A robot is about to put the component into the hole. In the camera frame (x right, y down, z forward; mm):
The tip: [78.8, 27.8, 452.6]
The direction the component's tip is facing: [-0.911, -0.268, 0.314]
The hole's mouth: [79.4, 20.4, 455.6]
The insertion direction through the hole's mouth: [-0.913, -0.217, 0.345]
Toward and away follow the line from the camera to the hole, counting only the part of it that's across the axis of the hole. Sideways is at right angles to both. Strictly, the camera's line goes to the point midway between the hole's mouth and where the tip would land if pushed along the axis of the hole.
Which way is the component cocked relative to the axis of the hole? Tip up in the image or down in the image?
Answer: up
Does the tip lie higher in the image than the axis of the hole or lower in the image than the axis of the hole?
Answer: lower
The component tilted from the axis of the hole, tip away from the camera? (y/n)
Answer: no
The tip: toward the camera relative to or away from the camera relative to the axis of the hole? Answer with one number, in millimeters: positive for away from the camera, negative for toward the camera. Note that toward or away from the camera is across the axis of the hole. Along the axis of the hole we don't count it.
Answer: -2.3
